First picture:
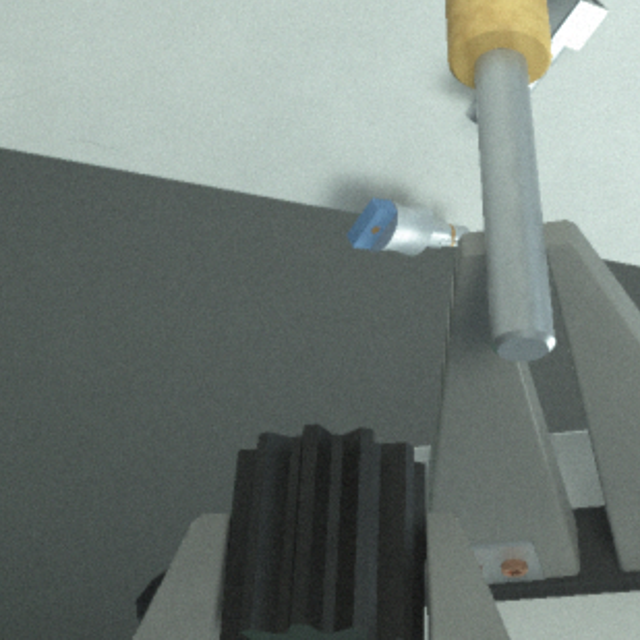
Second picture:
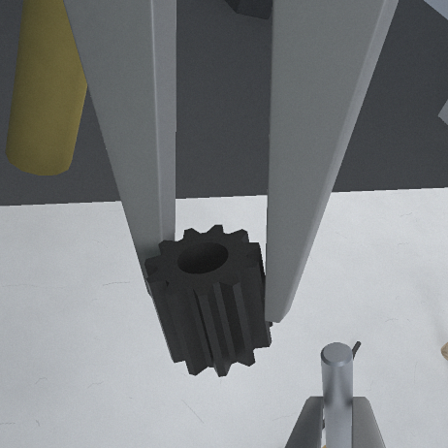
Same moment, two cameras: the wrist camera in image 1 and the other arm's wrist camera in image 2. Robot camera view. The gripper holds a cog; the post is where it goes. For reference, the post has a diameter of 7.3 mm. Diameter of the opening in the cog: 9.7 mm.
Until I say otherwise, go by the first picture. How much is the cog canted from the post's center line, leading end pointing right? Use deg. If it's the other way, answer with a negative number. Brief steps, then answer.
Leading end at (331,464)
10 mm back along its center line: (326,549)
If it were straight, that would be at (329,549)
The difference has a component of 2.6 px left
At about 8.9 px/mm, that's 2.6 / 8.9 = 0.3 mm
Its tail end leans asin(0.3 / 10) = 2° that way, so its leading end points right
Answer: 2
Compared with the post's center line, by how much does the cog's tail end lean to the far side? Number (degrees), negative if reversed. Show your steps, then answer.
If it were straight, the cog would be seen about 67° from end-on
It's seen about 67° from end-on
Its tail end leans 67 - 67 = 0°
Answer: 0
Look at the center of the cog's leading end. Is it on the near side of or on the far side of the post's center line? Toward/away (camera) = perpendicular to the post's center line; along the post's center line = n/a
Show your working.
The first picture: leading end at (331,464), post at (523,349)
The second picture: leading end at (221,336), post at (336,352)
Let g be the gap along the axis, d the offset away from the first picture's camera, and s the offset to the right in the first picture
s ≈ -22.7 mm
In the first picture it looks 11.8 mm out along the axis: 0.89 g + 0.46 d + 0.04 s = 11.8
In the second picture it looks 4.2 mm out along the axis: 0.67 g - 0.72 d - 0.19 s = 4.2
Solving: g = 9.6 mm, d = 9.1 mm
Answer: far side
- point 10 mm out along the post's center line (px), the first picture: (529,431)
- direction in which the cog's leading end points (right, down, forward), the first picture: [0.03, -0.79, 0.61]
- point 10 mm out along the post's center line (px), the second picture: (335,320)
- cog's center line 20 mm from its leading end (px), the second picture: (204,263)
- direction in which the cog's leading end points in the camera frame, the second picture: [0.05, 0.81, 0.59]
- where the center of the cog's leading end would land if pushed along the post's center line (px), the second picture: (227,366)
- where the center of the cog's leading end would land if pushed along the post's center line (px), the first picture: (333,389)
